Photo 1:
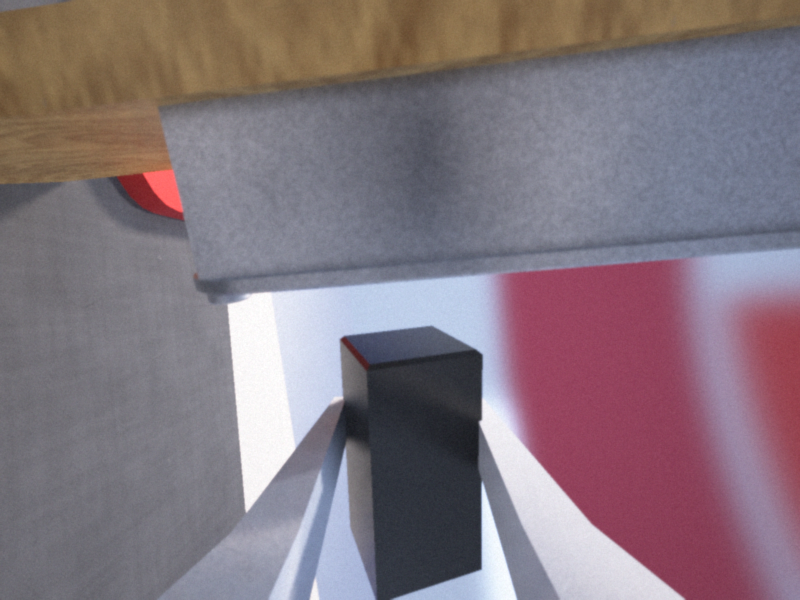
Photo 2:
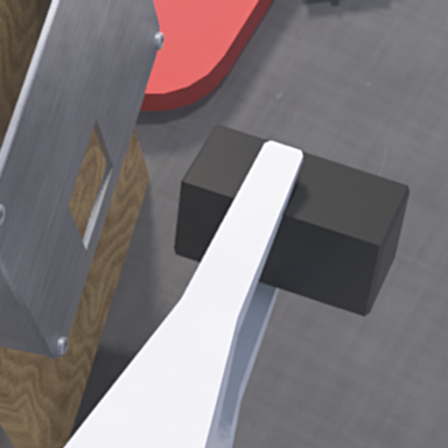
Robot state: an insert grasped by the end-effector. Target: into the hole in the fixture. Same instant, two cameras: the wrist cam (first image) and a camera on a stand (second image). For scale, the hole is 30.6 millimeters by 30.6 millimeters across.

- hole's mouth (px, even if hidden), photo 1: (393, 229)
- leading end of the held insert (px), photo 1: (405, 341)
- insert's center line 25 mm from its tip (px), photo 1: (407, 427)
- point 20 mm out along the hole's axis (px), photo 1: (401, 308)
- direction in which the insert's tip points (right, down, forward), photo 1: [-0.03, -0.98, -0.18]
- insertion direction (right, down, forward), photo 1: [-0.10, -0.95, -0.28]
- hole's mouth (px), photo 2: (91, 185)
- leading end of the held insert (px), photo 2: (193, 188)
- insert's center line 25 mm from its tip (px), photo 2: (269, 212)
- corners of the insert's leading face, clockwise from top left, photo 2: (213, 128), (205, 194), (173, 248), (181, 181)
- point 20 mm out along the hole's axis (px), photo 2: (153, 197)
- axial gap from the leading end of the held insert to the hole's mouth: 31 mm
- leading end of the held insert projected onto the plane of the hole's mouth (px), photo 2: (96, 169)
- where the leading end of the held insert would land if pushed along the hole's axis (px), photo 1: (393, 226)
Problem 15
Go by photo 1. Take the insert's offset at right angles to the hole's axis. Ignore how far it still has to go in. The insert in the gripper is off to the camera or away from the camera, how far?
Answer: Away from the camera, 6 mm.
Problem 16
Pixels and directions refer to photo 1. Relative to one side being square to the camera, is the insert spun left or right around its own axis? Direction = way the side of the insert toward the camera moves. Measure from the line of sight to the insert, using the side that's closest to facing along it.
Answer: right
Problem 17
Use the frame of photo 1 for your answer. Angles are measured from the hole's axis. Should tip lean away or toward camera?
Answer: toward
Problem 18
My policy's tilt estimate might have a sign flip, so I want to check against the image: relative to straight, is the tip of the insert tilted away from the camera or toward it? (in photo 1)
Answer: The tip is tilted away from the camera.
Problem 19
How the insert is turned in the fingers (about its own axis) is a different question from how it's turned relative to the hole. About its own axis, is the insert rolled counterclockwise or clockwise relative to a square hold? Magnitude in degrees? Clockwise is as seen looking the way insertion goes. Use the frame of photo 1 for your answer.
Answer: 20° clockwise
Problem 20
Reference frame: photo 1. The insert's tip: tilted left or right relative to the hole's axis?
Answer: right
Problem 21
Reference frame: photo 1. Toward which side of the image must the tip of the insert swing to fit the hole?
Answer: Left
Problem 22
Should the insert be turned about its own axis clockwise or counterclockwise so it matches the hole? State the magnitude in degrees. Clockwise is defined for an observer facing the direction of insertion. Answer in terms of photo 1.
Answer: 24° counterclockwise
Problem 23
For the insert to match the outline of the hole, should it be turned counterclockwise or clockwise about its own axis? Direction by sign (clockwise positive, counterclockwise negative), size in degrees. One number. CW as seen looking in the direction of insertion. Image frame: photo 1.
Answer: -24
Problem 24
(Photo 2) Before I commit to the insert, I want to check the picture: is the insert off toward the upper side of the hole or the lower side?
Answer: It's off toward the upper side in the picture.
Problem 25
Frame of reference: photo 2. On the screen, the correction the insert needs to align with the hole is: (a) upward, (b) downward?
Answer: (b) downward
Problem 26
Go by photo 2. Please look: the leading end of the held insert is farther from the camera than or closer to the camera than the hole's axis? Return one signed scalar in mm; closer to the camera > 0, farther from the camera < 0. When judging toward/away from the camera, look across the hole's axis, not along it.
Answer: -3
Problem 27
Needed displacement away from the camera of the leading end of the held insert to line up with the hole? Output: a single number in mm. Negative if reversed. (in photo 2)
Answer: -3
